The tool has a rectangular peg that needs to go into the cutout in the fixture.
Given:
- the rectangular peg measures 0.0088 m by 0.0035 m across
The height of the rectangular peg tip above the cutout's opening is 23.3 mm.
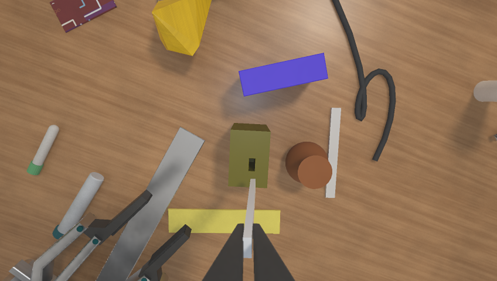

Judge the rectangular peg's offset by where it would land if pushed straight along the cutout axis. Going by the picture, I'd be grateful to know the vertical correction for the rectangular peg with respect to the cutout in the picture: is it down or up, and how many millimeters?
Up, 9 mm
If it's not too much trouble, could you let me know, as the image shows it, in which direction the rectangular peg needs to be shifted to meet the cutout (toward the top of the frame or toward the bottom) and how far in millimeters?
Toward the top of the frame, 9 mm
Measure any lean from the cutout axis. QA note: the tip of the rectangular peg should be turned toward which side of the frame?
Left
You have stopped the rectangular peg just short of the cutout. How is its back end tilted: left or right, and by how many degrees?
Left, 3°
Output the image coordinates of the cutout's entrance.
(251, 164)
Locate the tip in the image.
(253, 185)
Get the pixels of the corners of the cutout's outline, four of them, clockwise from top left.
(249, 158), (255, 158), (254, 171), (248, 171)
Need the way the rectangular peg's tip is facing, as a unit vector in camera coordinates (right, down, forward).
[0.04, -0.15, 0.99]
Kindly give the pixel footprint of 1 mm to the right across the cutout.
1.3
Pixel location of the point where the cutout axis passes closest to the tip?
(252, 172)
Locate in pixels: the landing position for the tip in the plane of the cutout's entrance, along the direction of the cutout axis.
(252, 175)
